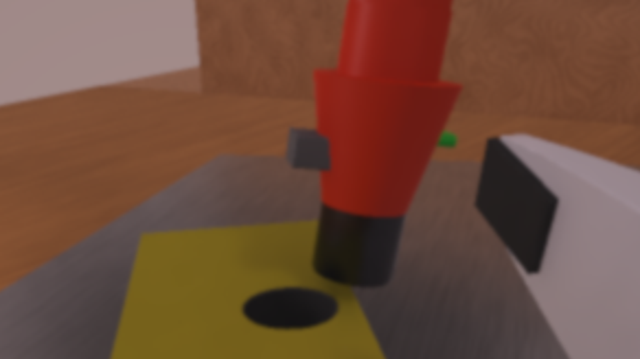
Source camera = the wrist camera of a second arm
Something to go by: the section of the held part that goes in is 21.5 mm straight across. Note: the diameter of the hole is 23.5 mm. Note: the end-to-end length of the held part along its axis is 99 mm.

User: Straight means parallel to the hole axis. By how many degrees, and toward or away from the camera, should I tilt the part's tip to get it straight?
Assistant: 4 degrees, away from the camera.

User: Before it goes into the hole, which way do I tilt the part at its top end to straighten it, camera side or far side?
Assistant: Camera side

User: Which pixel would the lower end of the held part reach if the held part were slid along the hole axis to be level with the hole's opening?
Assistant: (351, 289)

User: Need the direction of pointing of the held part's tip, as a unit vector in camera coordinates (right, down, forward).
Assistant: [-0.08, 0.94, 0.33]

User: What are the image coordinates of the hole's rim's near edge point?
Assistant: (288, 328)

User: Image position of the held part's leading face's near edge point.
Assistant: (354, 286)

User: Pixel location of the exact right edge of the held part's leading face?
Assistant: (390, 278)

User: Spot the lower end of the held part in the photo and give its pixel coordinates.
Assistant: (351, 272)

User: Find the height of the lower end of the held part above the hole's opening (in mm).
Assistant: 4.9

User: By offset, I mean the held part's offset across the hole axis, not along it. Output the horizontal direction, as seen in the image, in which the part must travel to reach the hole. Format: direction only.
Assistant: left

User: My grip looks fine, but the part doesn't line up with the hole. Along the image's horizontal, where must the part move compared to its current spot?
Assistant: To the left of it.

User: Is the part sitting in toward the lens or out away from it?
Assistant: out

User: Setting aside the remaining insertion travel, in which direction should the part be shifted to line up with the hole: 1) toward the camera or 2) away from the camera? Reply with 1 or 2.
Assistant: 1

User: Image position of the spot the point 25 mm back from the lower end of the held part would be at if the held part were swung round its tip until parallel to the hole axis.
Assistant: (351, 181)
